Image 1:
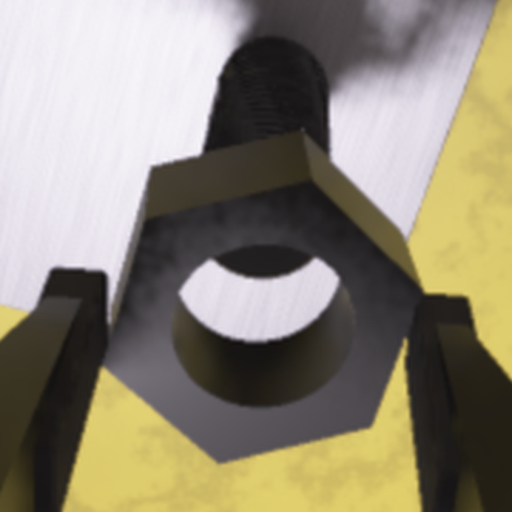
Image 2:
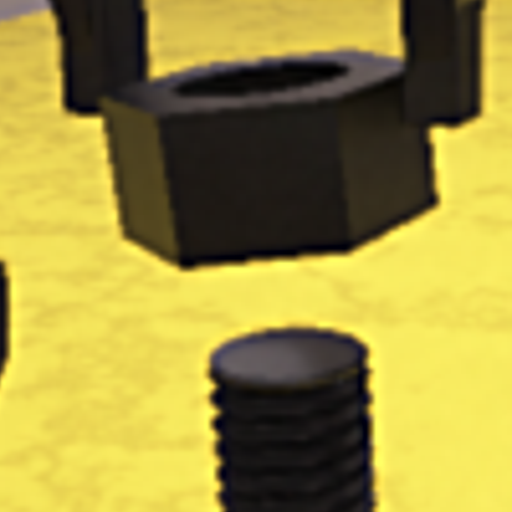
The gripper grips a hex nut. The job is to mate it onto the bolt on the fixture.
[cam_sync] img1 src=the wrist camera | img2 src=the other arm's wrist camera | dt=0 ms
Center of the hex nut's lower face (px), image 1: (257, 266)
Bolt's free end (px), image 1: (261, 217)
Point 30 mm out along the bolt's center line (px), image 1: (255, 300)
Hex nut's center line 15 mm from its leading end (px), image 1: (262, 310)
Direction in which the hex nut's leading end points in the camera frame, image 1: [-0.12, -0.40, 0.91]
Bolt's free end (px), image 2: (288, 350)
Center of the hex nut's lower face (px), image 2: (281, 224)
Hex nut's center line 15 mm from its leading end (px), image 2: (266, 118)
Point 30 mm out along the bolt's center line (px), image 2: (276, 142)
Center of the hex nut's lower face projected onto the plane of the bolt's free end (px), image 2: (288, 350)
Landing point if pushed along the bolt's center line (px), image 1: (261, 217)

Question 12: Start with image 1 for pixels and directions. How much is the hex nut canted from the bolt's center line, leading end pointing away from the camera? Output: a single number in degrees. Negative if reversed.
1

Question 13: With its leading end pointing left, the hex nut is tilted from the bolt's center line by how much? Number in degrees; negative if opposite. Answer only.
4

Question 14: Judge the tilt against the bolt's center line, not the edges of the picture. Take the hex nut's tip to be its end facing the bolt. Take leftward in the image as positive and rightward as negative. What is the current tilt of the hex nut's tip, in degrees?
4°
